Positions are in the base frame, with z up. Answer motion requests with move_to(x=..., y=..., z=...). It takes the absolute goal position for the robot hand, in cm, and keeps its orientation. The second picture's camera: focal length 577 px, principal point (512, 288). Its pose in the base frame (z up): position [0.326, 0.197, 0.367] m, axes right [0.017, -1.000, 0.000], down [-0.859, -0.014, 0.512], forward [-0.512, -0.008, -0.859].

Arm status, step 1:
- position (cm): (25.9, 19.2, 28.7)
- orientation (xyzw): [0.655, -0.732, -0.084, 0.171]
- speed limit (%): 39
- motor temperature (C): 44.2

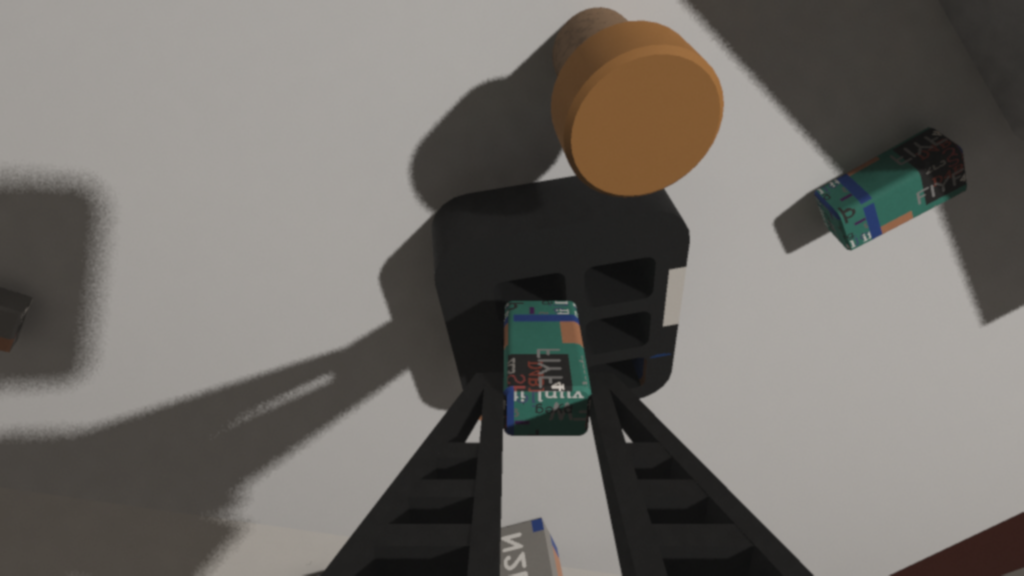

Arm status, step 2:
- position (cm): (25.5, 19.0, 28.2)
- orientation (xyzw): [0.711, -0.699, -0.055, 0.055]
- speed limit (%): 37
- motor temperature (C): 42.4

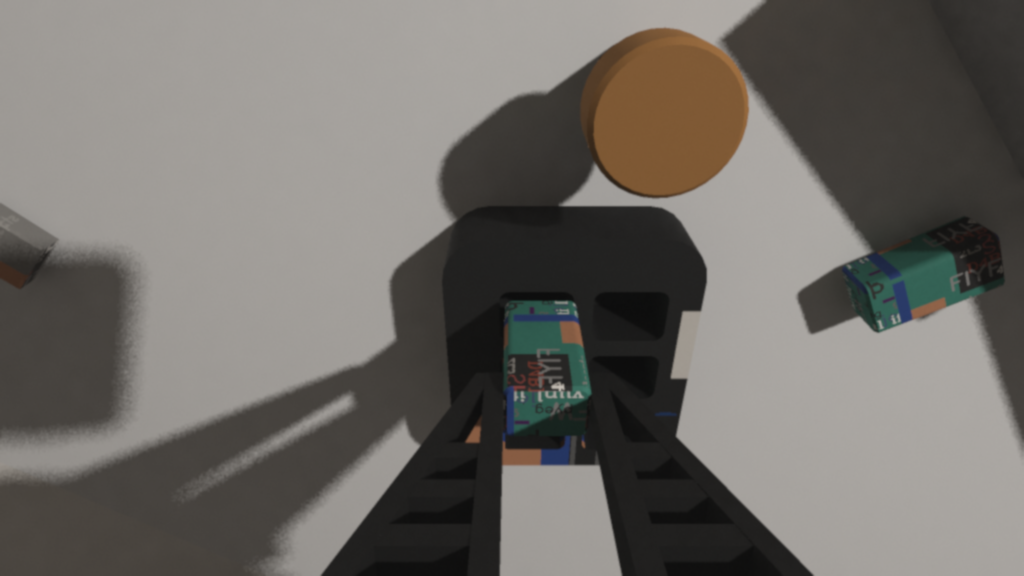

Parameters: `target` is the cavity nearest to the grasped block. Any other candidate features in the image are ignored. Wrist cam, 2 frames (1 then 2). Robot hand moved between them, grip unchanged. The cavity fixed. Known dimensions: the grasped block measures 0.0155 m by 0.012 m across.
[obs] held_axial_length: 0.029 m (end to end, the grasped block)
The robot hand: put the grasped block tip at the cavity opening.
move_to(x=25.5, y=19.1, z=27.9)

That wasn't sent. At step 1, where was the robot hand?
(25.9, 19.2, 28.7)

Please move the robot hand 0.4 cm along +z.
move_to(x=25.5, y=19.0, z=28.6)
